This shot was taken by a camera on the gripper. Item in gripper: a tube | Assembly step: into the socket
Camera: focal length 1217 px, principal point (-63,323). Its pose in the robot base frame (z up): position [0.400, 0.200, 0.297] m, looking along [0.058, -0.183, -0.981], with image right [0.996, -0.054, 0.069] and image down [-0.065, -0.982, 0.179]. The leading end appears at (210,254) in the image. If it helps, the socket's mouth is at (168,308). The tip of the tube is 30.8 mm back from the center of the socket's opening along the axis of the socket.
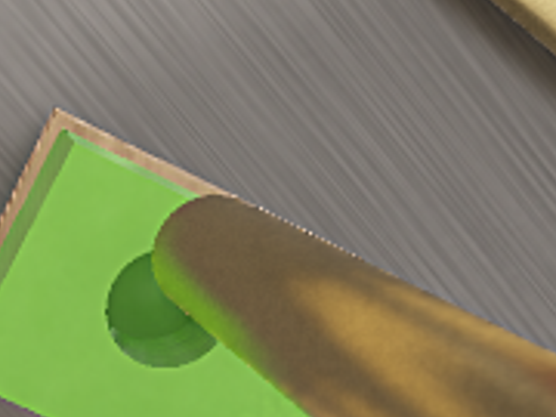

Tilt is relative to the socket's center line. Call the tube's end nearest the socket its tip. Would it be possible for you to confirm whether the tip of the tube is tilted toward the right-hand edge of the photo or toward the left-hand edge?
It is tilted toward the left-hand edge.
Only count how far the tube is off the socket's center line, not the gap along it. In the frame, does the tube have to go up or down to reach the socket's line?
It has to go down in the frame.
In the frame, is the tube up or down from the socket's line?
It's up from the line in the frame.
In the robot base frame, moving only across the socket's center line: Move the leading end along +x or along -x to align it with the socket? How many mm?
-x, 1.0 mm
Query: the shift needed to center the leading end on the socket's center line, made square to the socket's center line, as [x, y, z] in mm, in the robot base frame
[-1.0, -18.3, -2.0]
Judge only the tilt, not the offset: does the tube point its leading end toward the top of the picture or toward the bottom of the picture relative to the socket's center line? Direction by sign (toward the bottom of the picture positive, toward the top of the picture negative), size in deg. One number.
1
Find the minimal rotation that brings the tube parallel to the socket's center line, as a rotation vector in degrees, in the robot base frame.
[1, -5, -1]
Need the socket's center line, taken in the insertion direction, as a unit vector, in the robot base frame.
[0.06, 0.11, -0.99]
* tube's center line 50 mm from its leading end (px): (334,335)
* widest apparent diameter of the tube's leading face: 122 px
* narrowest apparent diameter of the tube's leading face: 111 px
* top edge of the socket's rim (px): (171,247)
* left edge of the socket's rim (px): (105,308)
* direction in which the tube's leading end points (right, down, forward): [-0.11, -0.27, 0.96]
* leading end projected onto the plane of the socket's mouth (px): (174,217)
